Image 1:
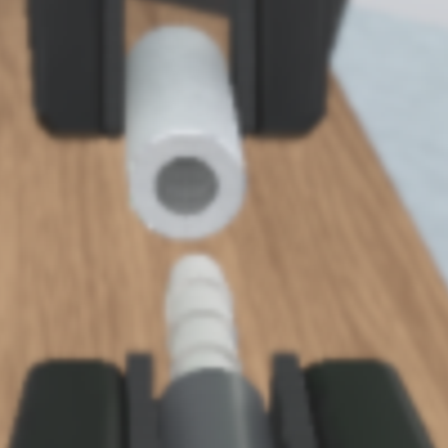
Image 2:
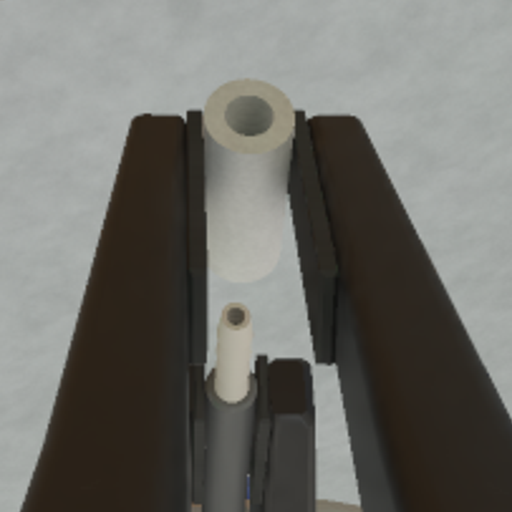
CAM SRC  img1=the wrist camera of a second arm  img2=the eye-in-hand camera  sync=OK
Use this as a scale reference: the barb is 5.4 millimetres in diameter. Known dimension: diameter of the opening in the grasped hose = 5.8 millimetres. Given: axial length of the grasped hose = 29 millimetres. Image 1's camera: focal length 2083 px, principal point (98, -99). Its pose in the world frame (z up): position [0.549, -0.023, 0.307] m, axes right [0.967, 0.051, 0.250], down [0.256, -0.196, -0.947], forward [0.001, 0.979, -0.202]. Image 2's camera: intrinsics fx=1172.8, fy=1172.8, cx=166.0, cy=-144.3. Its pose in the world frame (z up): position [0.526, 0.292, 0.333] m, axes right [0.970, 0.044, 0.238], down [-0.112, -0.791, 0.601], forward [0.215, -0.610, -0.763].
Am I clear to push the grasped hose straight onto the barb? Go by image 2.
Yes. It's lined up and straight, so slide it straight on.
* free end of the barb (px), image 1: (196, 278)
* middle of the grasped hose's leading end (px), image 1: (186, 186)
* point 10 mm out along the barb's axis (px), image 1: (190, 227)
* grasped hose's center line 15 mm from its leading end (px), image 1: (180, 125)
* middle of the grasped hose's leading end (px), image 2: (240, 246)
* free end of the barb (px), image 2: (235, 316)
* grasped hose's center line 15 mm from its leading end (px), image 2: (244, 183)
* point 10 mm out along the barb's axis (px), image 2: (238, 280)
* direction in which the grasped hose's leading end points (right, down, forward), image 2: [0.01, 0.75, 0.66]
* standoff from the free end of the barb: 19.0 mm
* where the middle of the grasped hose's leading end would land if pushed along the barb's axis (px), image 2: (235, 316)
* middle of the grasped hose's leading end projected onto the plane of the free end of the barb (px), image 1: (196, 278)
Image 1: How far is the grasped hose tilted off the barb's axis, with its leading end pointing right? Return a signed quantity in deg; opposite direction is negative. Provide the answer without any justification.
-0.1
